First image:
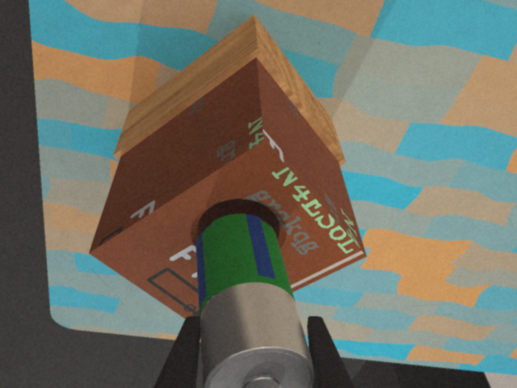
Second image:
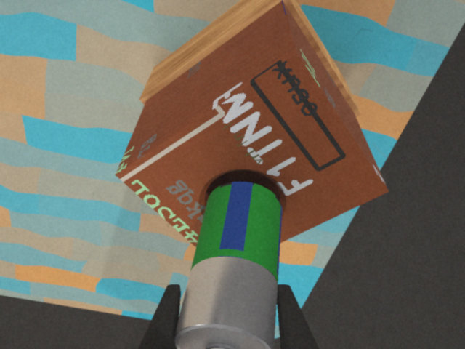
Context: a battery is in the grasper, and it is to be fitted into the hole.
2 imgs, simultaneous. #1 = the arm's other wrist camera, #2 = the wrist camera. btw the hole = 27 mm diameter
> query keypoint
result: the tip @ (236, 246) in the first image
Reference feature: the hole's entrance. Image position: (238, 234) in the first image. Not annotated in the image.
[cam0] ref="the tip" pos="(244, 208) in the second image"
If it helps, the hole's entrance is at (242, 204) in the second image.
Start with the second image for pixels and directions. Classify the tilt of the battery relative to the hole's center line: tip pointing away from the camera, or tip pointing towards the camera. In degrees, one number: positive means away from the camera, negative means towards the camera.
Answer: -6
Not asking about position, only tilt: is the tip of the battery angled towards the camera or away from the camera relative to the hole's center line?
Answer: towards
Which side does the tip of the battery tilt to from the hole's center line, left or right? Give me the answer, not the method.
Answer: right
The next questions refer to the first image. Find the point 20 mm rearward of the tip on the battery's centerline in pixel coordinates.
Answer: (244, 291)
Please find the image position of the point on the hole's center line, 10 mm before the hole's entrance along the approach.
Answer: (239, 257)
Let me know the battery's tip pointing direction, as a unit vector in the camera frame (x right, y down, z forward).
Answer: [-0.14, -0.55, 0.83]
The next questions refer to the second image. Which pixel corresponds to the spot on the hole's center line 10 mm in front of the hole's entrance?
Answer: (242, 223)
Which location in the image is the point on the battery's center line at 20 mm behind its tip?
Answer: (237, 255)
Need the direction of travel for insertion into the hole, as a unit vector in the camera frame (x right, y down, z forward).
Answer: [0.03, -0.60, 0.80]
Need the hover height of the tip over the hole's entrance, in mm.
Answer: 3.7
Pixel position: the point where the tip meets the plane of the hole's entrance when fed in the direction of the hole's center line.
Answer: (244, 201)
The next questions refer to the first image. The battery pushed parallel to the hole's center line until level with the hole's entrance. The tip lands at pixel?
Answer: (236, 237)
